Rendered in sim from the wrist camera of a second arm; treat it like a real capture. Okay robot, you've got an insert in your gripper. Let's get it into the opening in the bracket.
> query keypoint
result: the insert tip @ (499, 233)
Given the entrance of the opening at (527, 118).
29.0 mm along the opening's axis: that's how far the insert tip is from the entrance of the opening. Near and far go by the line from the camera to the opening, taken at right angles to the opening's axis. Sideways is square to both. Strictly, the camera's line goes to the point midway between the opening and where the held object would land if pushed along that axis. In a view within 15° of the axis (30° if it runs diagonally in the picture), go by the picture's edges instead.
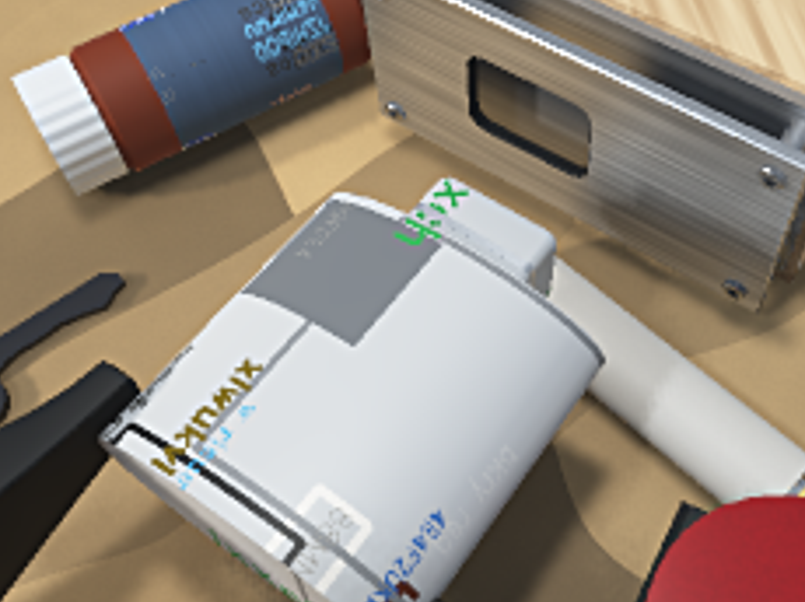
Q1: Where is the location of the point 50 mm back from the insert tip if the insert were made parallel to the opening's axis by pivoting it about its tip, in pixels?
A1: (323, 453)

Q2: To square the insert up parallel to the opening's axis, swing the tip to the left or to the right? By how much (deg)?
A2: Left, 1°

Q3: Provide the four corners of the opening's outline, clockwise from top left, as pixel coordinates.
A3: (467, 52), (590, 113), (584, 181), (471, 123)

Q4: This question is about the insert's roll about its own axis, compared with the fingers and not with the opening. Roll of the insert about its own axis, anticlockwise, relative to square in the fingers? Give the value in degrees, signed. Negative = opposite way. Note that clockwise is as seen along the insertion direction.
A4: 4

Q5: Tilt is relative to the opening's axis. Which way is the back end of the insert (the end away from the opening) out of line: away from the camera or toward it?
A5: Toward it

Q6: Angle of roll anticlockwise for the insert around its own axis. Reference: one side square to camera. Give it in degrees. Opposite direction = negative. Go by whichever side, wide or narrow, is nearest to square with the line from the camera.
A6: 21

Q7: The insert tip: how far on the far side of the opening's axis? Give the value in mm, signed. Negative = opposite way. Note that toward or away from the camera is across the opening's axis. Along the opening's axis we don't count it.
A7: -10

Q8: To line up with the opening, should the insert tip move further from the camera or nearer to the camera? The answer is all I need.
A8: Further
